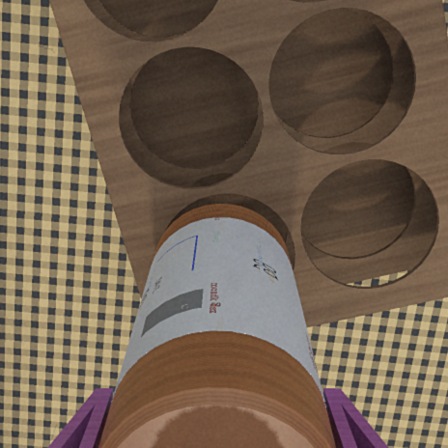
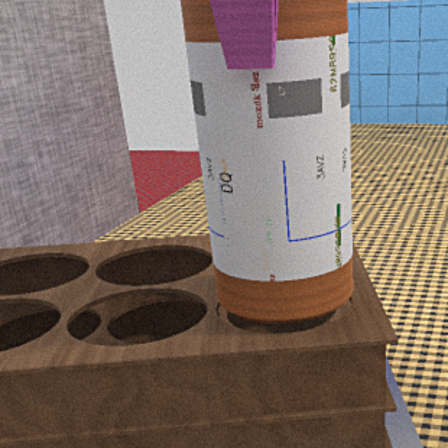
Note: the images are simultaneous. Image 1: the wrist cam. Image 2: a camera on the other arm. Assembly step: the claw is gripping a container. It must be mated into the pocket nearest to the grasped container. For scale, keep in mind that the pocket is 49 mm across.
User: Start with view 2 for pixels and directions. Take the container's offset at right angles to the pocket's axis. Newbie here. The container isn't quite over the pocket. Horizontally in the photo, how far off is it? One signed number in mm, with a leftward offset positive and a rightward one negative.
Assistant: -0.7 mm
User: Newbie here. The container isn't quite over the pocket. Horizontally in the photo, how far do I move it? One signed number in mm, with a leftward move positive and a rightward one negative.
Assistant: +0.7 mm
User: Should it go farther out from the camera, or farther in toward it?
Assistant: Farther out from the camera, 2.2 mm.
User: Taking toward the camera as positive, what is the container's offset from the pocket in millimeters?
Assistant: 2.2 mm
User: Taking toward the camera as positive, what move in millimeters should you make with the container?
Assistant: -2.2 mm
